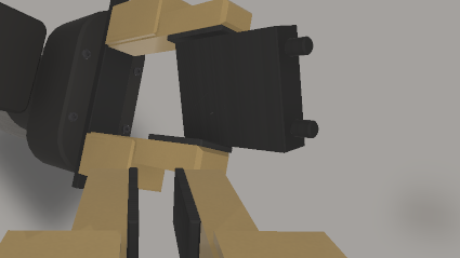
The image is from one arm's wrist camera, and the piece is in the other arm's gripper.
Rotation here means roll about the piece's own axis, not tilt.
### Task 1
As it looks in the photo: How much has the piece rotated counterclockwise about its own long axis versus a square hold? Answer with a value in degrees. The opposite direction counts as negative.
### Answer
21
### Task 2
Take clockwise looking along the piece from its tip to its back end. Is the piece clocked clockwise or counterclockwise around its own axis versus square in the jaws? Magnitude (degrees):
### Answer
21° counterclockwise
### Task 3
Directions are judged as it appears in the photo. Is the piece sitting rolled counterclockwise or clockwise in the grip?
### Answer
counterclockwise
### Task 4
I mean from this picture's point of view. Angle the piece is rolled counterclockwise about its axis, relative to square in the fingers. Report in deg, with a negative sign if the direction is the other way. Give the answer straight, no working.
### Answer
21
